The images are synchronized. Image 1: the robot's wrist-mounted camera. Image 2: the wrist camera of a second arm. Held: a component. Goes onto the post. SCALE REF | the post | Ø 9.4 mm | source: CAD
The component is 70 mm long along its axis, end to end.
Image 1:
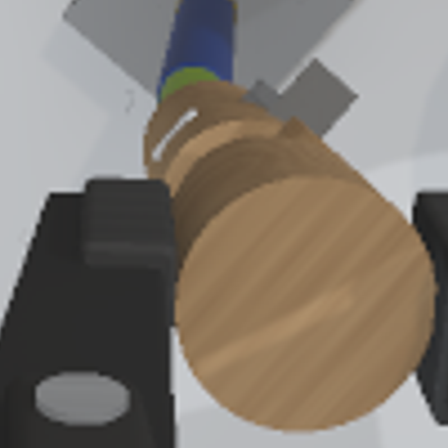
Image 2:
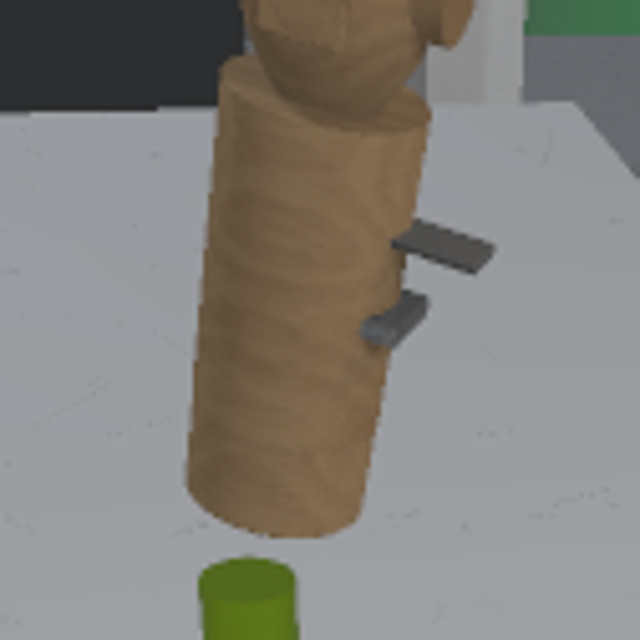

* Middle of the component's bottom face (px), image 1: (211, 148)
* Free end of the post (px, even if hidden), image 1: (187, 142)
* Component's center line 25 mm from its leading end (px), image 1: (235, 188)
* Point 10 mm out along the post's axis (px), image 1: (183, 167)
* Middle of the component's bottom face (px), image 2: (274, 493)
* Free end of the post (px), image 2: (247, 579)
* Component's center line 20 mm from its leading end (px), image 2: (303, 274)
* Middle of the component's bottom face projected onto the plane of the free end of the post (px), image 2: (279, 590)
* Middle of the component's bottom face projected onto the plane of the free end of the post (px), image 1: (213, 125)

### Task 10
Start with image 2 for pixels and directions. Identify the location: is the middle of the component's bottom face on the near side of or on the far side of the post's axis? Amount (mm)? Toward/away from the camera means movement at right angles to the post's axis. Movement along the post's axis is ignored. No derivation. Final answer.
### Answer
2.4 mm to the near side

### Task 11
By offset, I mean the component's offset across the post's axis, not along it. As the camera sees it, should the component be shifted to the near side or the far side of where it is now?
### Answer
the far side

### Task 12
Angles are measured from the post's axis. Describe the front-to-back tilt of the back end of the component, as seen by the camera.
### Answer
Leaning toward the camera

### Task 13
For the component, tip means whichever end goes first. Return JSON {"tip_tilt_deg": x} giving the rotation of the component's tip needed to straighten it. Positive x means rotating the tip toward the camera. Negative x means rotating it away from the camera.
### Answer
{"tip_tilt_deg": 4}

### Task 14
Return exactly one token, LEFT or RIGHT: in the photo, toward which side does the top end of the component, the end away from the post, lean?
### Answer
RIGHT

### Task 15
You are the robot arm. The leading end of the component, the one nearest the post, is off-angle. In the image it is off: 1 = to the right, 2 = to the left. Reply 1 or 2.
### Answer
2

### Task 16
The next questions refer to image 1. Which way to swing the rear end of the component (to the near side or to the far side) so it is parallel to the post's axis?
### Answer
Far side

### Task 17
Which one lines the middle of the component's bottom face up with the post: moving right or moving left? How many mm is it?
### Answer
3.0 mm left

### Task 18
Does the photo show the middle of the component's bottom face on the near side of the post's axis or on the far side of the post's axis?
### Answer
Near side

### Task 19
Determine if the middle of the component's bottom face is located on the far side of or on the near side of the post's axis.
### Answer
Near side
